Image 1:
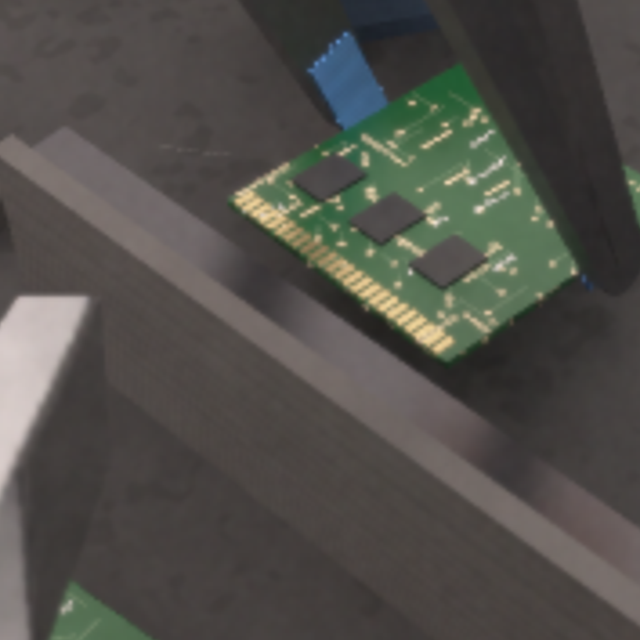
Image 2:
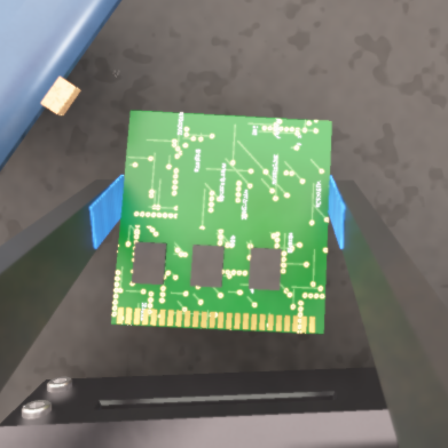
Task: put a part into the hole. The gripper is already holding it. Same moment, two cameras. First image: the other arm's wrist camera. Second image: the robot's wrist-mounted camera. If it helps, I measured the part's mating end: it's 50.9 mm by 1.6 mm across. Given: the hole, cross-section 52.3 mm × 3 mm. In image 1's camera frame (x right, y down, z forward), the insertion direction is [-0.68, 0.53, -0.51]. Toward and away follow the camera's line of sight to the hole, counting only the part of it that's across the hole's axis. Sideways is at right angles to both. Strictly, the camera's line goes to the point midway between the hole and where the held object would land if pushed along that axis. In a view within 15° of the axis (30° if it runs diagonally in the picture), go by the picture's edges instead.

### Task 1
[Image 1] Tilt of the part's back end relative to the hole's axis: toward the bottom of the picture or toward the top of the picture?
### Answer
Down
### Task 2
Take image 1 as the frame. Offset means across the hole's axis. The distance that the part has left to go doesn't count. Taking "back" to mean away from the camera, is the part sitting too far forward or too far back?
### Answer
too far back
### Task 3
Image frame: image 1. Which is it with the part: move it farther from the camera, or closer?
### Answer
Move it closer to the camera, 6 mm.
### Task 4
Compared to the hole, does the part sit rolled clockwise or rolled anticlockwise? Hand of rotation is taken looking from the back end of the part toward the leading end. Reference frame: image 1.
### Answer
Clockwise
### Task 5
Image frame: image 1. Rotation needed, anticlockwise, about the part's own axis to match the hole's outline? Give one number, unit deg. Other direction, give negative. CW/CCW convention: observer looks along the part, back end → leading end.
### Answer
3
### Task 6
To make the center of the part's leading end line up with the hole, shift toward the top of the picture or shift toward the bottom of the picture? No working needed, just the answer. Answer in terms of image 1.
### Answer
Up
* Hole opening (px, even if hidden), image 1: (265, 299)
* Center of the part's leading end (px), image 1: (331, 280)
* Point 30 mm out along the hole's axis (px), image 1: (404, 190)
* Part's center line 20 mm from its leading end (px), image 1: (425, 220)
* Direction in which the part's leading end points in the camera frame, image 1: [-0.73, 0.44, -0.53]
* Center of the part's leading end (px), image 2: (218, 328)
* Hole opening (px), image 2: (218, 400)
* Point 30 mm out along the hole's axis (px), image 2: (217, 265)
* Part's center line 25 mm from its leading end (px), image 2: (224, 224)
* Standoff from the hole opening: 14 mm
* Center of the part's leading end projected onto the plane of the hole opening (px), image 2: (218, 386)
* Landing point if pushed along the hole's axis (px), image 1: (267, 331)
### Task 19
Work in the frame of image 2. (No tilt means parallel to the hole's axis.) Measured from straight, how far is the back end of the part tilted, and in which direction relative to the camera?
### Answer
4°, away from the camera
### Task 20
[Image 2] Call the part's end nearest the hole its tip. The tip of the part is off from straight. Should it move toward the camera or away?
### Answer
away
